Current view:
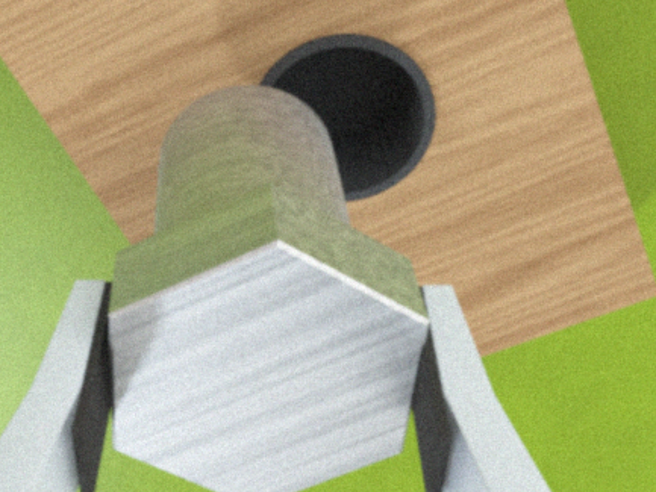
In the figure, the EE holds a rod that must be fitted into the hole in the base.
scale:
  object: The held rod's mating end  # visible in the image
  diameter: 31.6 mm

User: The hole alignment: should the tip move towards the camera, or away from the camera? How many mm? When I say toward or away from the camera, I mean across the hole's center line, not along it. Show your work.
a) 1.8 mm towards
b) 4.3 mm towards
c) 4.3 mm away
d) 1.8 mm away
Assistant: Tip at (246,160), hole at (342,123)
Gap along the axis ≈ 14.8 mm
Pushed straight in, it lands at (246,122)
Its miss has a component of 8.3 px towards the camera
Scale that way ≈ 4.59 px/mm
Offset = 8.3 / 4.59 = 1.8 mm
Answer: d
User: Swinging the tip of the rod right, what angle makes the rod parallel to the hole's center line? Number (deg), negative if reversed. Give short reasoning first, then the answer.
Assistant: Tip at (246,160)
50 mm back along its center line: (260,331)
If it were straight, that would be at (242,337)
The difference has a component of 18.0 px right
At about 7.07 px/mm, that's 18.0 / 7.07 = 2.5 mm
Its rear end leans asin(2.5 / 50) = 3° that way, so its tip points left
Answer: 3
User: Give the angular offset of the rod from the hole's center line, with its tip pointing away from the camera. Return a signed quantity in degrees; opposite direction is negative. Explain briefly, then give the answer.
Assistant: If it were straight, the rod would be seen about 30° from end-on
It's seen about 29° from end-on
Its rear end leans 30 - 29 = 1° towards the camera, so its tip points away from the camera
Answer: 1
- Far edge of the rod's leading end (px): (252,223)
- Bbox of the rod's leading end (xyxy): [171, 91, 321, 223]
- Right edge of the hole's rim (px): (425,117)
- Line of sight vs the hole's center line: 28 deg
